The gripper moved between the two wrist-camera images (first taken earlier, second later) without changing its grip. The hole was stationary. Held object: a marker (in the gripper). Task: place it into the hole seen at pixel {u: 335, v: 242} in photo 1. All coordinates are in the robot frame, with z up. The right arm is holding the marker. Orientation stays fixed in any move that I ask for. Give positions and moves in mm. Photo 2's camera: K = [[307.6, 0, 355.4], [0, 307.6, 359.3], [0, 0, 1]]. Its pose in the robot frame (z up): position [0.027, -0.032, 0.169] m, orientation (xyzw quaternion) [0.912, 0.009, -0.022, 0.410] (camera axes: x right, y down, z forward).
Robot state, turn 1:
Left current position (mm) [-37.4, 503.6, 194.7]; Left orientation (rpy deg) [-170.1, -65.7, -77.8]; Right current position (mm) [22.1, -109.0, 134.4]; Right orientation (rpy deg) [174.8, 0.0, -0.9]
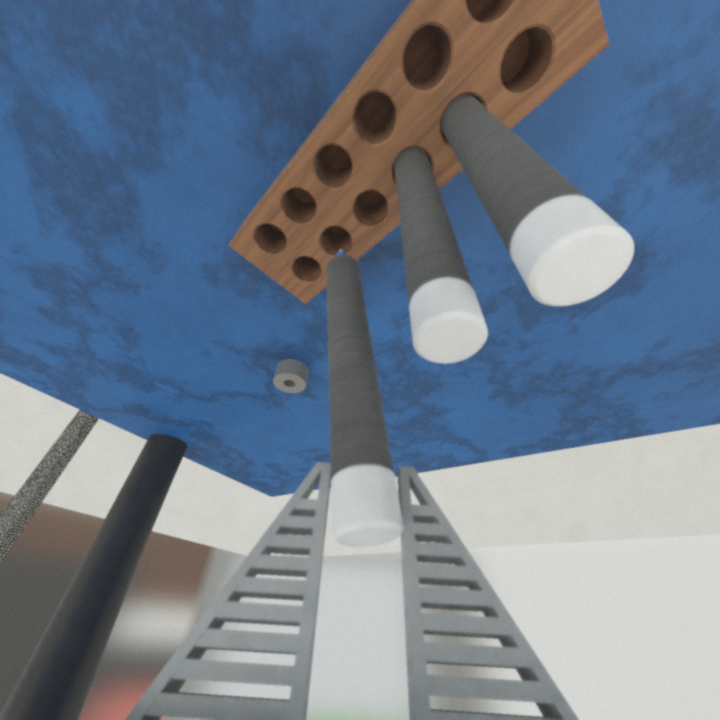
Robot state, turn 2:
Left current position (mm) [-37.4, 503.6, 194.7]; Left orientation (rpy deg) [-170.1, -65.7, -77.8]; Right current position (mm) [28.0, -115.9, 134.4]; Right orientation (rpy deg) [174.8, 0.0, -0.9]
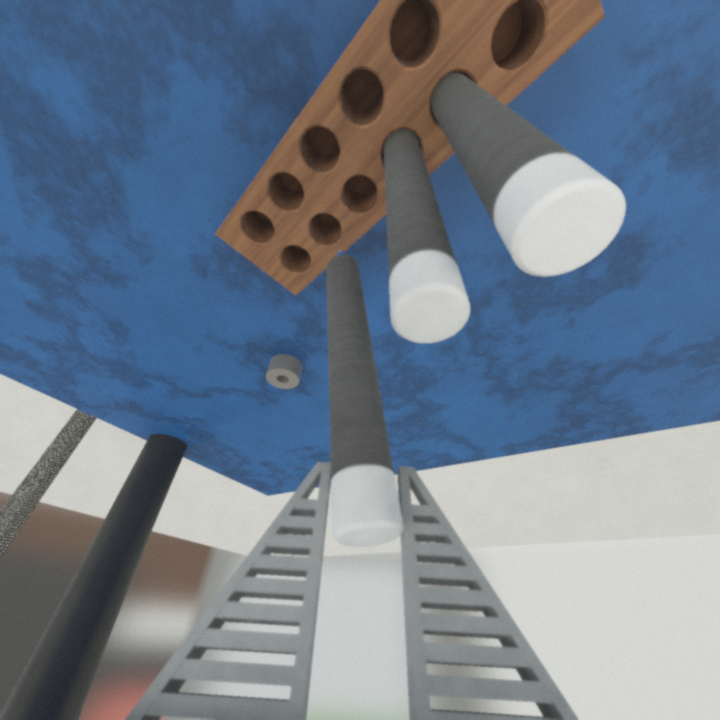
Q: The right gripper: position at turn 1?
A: [22.1, -109.0, 134.4]
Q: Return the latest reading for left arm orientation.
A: [-170.1, -65.7, -77.8]
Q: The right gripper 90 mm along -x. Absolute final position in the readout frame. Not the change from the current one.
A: [-62.0, -115.9, 134.4]
